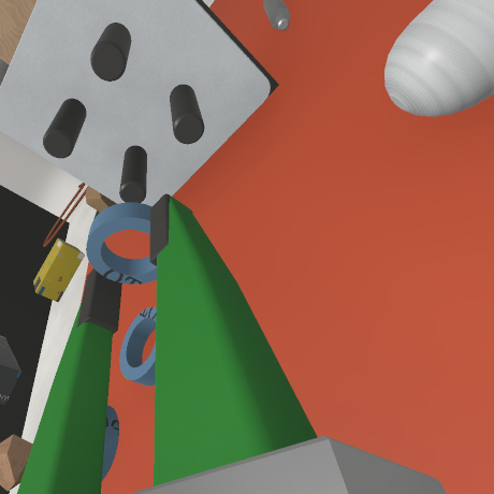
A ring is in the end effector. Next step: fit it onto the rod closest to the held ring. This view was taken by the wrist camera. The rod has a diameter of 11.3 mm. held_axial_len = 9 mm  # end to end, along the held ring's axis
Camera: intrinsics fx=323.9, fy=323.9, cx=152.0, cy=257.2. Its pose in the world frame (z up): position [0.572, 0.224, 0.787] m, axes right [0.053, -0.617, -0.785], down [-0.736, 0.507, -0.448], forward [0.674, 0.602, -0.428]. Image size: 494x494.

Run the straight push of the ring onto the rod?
Yes. It's lined up and straight, so push it straight on.
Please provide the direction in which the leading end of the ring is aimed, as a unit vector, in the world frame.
[1.00, 0.08, 0.00]
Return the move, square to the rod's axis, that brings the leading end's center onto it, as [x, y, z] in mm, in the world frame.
[0.0, 0.0, 1.6]
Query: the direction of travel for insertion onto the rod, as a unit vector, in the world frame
[1.00, 0.09, 0.00]
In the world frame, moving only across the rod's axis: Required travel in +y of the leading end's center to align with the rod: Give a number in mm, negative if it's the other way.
0.0
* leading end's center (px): (132, 237)
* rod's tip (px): (132, 194)
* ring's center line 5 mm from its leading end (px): (132, 247)
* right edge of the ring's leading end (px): (175, 241)
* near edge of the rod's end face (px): (133, 184)
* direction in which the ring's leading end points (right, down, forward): [0.00, -0.69, 0.72]
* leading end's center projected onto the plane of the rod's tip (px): (135, 196)
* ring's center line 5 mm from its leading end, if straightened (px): (132, 247)
